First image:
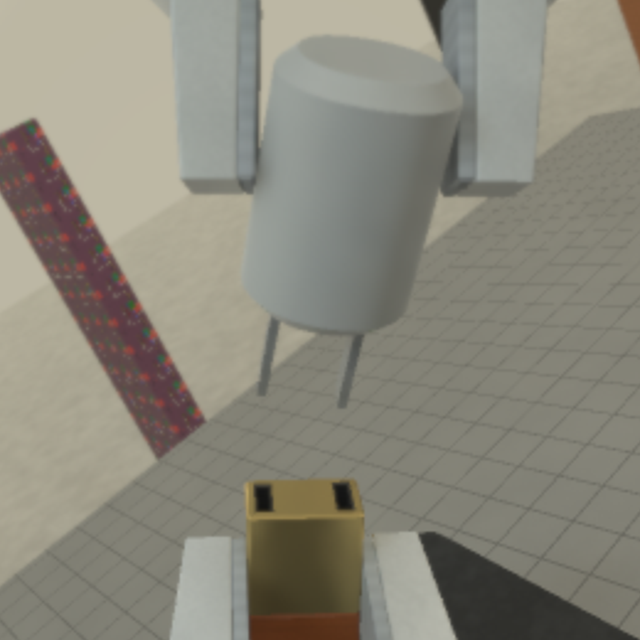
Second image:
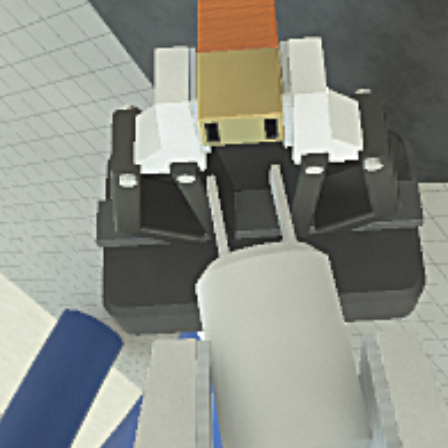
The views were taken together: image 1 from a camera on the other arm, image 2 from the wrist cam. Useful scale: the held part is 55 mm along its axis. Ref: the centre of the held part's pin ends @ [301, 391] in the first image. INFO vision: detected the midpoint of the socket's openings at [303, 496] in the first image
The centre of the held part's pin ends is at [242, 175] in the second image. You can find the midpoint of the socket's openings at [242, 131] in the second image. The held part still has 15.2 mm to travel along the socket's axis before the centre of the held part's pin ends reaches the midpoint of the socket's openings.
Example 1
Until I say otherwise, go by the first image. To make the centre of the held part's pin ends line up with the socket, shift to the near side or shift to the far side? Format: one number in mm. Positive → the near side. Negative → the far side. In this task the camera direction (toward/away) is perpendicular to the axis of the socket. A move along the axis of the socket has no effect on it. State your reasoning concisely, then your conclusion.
The first image: leading end at [301, 391], socket at [303, 496]
The second image: leading end at [242, 175], socket at [242, 131]
Let g be the gap along the axis, d the offset away from the first image's camera, and s the offset to the right in the first image
s ≈ -0.6 mm
In the first image it looks 16.3 mm out along the axis: 0.82 g + 0.57 d = 16.3
In the second image it looks 8.8 mm out along the axis: 0.83 g - 0.56 d + 0.02 s = 8.8
Solving: g = 15.2 mm, d = 6.8 mm
So: 6.8
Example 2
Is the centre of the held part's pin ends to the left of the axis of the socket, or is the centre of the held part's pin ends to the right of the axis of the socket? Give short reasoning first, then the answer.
Leading end at [301, 391], socket at [303, 496]
Gap along the axis ≈ 15.2 mm
Pushed straight in, it lands at [300, 473]
Its miss has a component of 3.8 px left
Scale that way ≈ 6.17 px/mm
Offset = 3.8 / 6.17 = 0.6 mm
So: left
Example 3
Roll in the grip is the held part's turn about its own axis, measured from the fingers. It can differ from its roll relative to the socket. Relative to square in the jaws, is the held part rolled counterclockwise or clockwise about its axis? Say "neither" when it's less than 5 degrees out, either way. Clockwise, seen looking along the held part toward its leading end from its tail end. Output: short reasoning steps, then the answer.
Across its leading end, its midline runs from [257, 384] to [344, 398]
Square in the fingers, that would run from [257, 385] to [344, 397]
So it's rolled about 1° clockwise
So: neither
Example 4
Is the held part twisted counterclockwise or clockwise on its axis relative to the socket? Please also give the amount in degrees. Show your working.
Across its leading end, its midline runs from [257, 384] to [344, 398]
Matched to the socket, that would run from [257, 386] to [344, 396]
So it's rolled about 5° clockwise
So: 5 degrees clockwise
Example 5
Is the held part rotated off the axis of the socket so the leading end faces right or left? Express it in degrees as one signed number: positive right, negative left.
-9
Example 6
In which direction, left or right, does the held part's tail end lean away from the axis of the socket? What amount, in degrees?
9 degrees right
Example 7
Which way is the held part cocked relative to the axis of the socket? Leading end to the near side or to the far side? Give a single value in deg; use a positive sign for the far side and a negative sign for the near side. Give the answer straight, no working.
9
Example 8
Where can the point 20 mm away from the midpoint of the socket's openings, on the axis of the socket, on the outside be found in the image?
[305, 384]
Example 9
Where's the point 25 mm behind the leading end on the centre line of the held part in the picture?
[330, 255]
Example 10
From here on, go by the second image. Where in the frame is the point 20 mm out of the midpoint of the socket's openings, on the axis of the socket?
[245, 213]
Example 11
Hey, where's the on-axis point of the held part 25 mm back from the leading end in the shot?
[267, 299]
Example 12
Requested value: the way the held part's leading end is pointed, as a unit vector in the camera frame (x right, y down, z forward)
[-0.20, -0.86, 0.47]
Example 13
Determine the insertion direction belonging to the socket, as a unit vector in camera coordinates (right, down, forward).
[-0.04, -0.79, 0.61]
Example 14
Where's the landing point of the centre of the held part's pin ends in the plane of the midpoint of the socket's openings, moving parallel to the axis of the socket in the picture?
[239, 113]
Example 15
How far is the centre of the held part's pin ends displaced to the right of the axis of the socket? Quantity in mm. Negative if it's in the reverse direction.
-0.3
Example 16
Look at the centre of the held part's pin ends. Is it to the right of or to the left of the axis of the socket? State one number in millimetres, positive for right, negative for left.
-0.3
